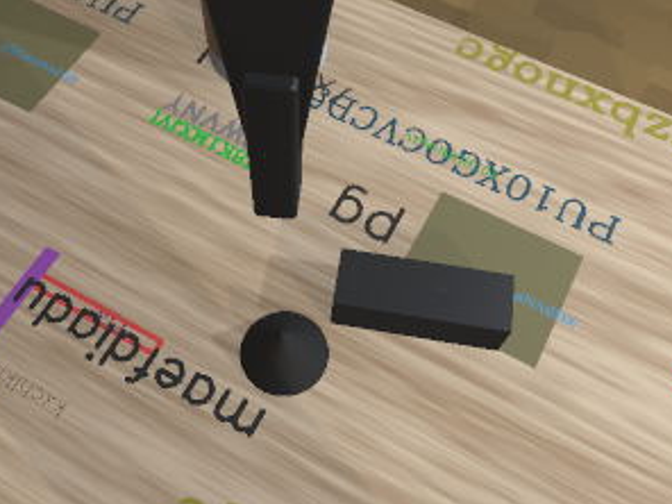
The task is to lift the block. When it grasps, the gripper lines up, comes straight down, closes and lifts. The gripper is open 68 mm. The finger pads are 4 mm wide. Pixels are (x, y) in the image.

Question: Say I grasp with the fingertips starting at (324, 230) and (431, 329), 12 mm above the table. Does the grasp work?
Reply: No.
